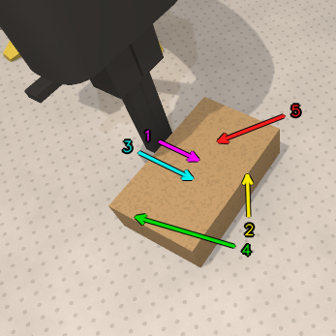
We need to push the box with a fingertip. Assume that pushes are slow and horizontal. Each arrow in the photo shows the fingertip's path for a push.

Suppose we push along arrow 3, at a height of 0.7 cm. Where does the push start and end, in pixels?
From (139, 152) to (191, 178)

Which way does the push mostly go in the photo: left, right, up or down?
right

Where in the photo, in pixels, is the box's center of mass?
(202, 176)

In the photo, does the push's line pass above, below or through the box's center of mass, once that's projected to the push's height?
Through it

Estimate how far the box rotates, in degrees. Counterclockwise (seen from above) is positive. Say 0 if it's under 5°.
0
